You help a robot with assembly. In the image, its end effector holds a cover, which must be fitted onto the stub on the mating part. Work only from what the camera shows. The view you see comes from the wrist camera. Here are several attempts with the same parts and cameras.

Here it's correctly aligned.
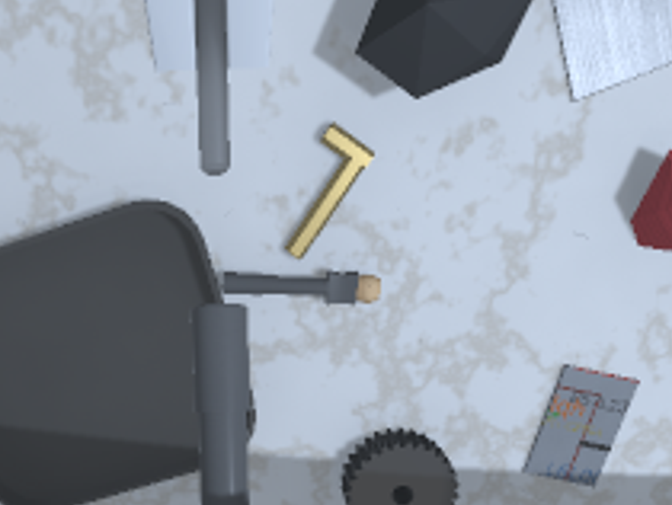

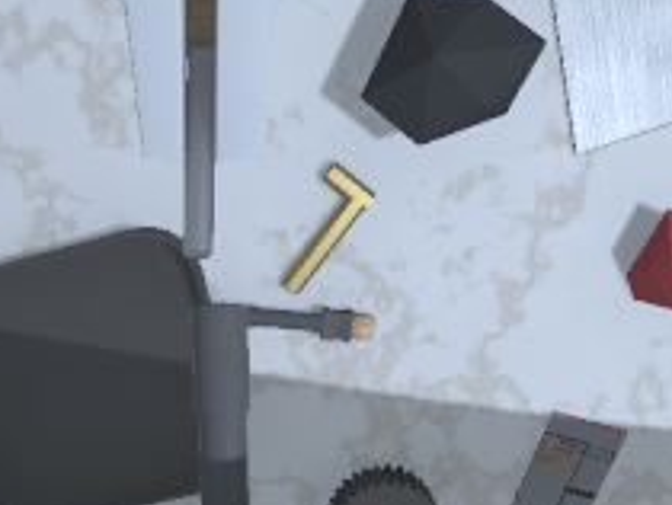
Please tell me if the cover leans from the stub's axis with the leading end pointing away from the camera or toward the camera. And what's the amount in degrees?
0 degrees
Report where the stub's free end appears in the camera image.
[197, 257]
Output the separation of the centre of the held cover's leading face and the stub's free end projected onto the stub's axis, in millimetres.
8.4 mm

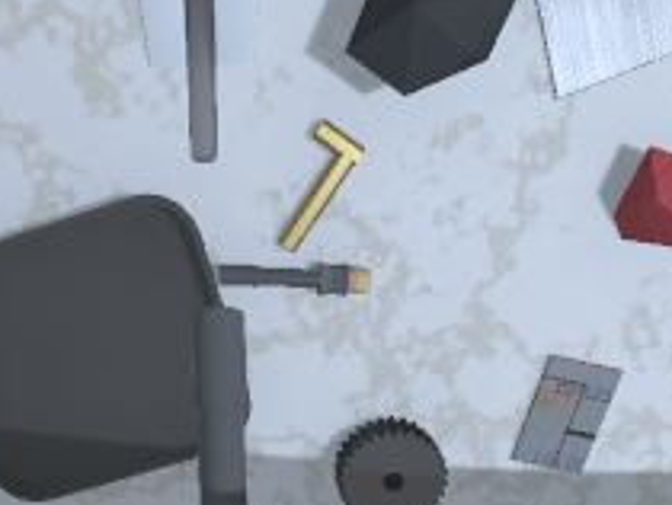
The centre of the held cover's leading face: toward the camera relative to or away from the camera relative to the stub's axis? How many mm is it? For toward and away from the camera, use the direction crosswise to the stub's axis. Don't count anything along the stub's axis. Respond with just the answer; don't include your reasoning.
toward, 2.8 mm
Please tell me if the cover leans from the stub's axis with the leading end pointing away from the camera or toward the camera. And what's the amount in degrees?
away, 14 degrees
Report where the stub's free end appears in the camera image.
[204, 160]
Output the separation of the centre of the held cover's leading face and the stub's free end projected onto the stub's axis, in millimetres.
28.7 mm

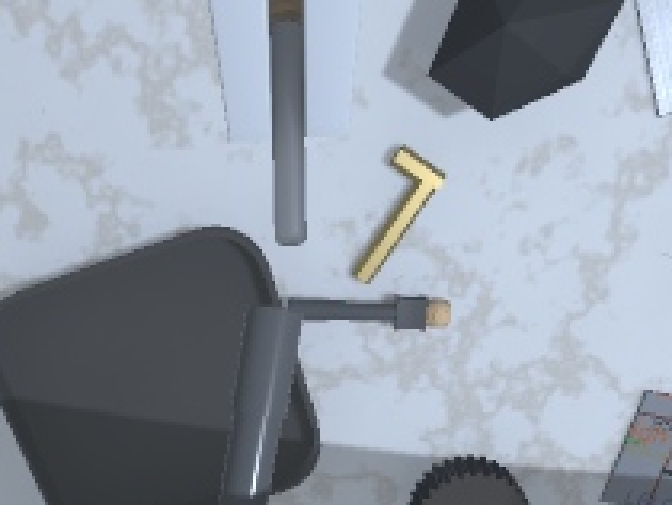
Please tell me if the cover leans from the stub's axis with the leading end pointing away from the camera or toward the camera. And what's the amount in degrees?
toward, 1 degree
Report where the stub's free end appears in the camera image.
[290, 244]
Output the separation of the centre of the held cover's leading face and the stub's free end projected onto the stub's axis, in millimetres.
9.7 mm

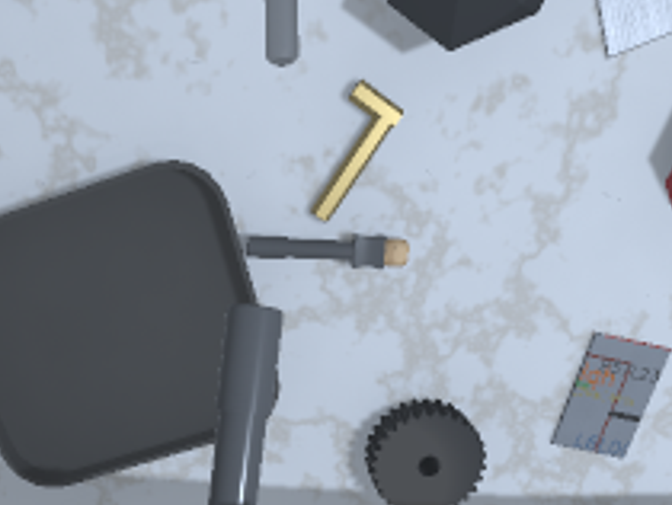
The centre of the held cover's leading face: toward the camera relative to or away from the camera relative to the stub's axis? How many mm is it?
away, 7.3 mm
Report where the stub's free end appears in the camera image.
[282, 61]
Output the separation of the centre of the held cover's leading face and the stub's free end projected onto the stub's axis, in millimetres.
37.8 mm

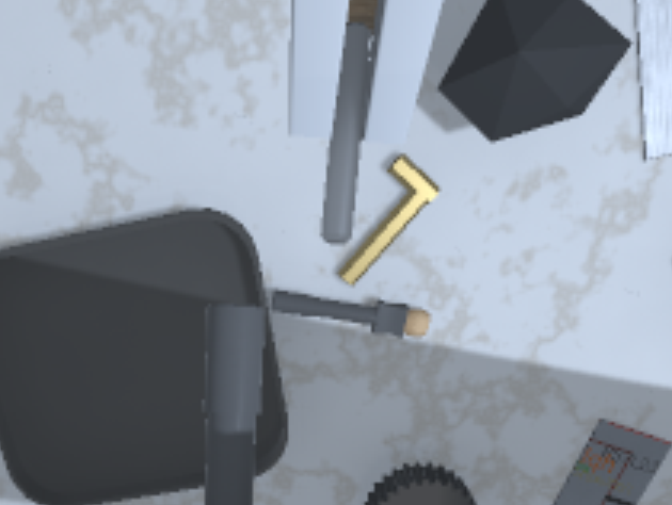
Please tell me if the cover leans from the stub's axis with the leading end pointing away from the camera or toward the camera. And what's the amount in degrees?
toward, 1 degree
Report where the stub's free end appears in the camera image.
[335, 242]
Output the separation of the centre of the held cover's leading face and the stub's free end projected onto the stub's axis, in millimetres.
11.9 mm
